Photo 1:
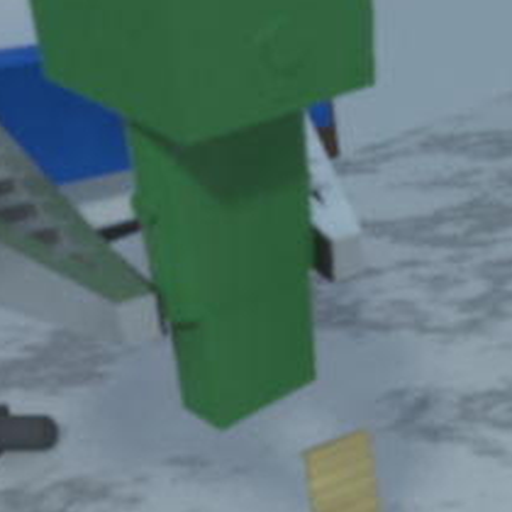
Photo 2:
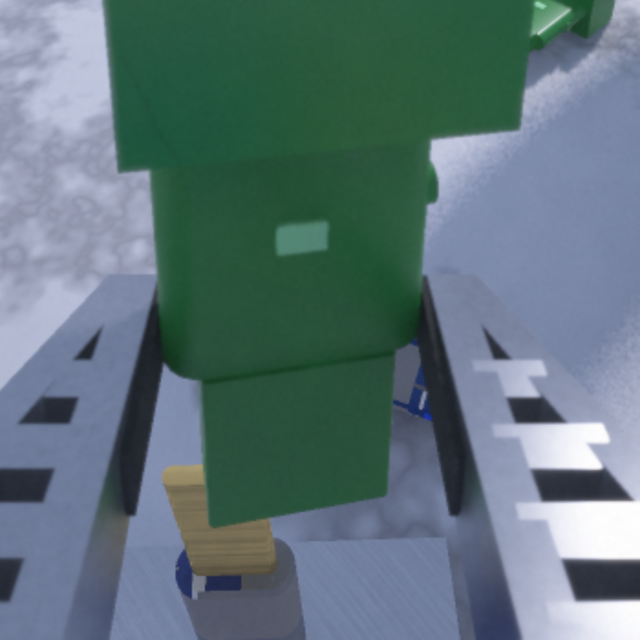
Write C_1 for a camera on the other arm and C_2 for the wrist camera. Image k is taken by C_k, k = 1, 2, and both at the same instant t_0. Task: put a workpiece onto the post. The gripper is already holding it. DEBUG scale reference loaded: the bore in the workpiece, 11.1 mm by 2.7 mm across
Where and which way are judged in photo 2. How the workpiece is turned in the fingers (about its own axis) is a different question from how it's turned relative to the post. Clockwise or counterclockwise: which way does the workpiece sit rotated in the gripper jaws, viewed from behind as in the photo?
Counterclockwise
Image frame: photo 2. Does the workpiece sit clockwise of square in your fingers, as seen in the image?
No
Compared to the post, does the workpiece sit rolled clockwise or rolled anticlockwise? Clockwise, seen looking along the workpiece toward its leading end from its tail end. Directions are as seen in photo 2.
anticlockwise
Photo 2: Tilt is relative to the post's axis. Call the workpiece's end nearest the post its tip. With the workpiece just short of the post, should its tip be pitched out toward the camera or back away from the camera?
Back away from the camera
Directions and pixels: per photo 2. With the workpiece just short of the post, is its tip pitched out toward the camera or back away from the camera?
Out toward the camera
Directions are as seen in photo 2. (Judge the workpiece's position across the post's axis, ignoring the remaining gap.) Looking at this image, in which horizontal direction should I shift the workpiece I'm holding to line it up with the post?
To the left.
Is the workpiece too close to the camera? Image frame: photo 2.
Yes.
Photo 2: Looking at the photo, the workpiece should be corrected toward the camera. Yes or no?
No
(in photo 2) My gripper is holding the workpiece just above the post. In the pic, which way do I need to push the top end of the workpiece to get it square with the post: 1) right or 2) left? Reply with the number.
2
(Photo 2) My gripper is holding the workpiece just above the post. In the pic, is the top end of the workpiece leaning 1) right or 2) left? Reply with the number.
1
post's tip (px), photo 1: (336, 441)
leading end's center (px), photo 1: (251, 393)
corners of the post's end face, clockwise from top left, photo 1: (299, 451), (363, 428), (371, 432), (307, 455)
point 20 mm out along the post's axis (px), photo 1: (314, 302)
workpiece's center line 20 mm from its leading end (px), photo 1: (236, 259)
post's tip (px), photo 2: (211, 474)
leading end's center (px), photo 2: (292, 474)
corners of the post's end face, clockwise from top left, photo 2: (163, 466), (260, 462), (259, 482), (161, 486)
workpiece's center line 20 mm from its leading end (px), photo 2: (292, 302)
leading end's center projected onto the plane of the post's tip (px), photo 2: (297, 515)
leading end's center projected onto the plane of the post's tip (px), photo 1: (262, 453)
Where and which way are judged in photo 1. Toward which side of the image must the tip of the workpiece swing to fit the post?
Right
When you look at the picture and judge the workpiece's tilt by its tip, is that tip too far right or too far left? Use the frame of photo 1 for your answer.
The tip is too far left.
